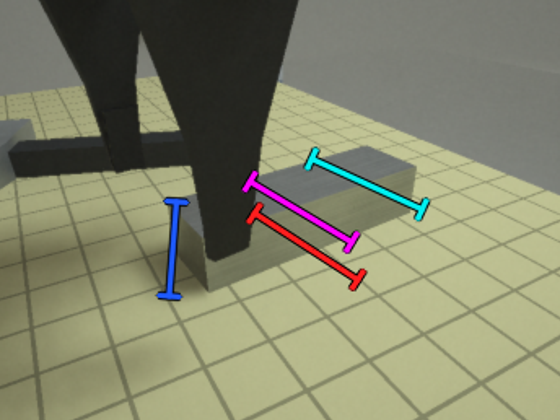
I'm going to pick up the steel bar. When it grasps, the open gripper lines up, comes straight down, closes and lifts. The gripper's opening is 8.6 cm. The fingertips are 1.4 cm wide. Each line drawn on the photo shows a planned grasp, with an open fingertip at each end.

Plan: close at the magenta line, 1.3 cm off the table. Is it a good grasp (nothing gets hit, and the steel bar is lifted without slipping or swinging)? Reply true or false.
true
